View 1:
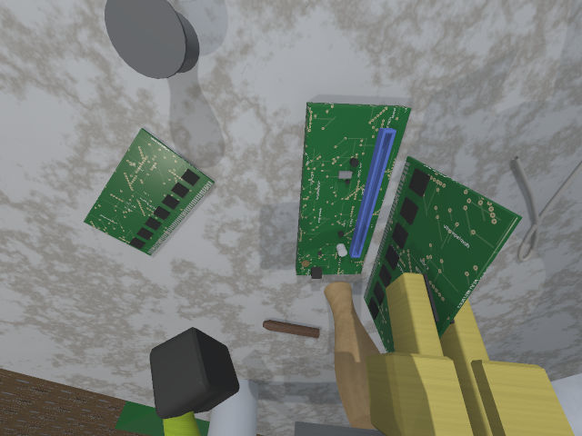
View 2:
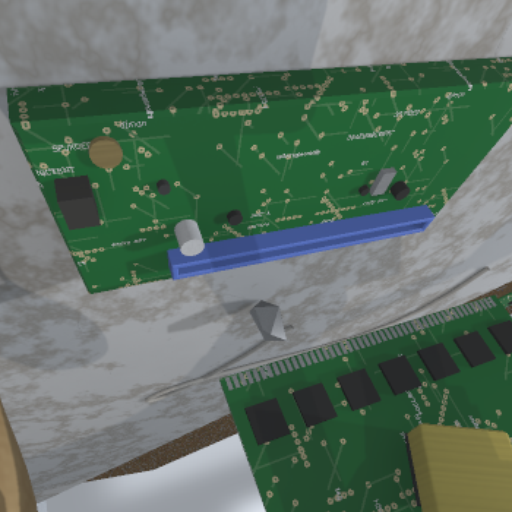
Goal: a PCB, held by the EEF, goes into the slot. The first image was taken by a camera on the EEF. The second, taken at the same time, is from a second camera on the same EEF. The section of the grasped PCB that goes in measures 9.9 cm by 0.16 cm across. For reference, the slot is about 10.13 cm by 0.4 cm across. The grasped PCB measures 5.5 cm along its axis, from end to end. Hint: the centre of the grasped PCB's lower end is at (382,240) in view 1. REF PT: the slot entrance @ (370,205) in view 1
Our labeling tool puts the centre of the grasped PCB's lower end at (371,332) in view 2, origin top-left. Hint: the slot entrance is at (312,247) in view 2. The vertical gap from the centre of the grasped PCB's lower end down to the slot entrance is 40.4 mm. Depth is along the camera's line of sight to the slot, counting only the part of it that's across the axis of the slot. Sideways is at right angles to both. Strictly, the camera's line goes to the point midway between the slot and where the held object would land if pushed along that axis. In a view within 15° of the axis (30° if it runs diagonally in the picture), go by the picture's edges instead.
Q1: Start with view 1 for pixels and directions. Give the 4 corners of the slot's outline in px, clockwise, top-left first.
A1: (386,134), (392,134), (358,255), (354,255)

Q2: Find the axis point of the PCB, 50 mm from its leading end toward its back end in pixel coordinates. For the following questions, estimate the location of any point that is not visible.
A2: (435,317)

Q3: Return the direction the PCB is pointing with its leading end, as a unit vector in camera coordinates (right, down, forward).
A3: [-0.07, -0.52, 0.85]

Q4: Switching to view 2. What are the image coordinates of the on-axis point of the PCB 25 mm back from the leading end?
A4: (414,409)

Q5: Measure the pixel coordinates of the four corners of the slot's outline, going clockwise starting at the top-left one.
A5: (179,269), (427,222), (421,229), (180,276)

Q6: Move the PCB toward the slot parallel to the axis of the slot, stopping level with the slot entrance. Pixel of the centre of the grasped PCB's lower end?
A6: (319,233)

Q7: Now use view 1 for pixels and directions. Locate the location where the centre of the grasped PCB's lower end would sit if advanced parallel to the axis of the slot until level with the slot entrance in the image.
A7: (360,205)

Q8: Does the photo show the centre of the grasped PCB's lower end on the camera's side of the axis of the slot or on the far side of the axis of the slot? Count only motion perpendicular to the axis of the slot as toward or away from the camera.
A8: camera's side

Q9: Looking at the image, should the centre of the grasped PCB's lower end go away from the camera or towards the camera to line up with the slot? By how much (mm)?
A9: away, 4.7 mm

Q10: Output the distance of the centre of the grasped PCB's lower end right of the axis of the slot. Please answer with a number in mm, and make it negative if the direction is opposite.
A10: -5.9

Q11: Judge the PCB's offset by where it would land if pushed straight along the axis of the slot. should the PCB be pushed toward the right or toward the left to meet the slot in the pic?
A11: toward the right

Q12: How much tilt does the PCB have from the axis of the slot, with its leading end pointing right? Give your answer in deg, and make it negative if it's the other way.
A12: -1

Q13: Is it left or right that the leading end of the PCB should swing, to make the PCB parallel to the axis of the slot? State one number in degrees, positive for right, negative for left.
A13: 1

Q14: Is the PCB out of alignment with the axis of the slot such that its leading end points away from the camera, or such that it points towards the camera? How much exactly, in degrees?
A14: away, 1 degree

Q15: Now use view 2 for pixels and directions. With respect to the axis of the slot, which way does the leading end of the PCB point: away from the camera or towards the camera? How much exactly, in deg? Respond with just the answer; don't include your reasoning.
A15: towards, 1 degree

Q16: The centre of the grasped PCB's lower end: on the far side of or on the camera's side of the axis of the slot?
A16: camera's side
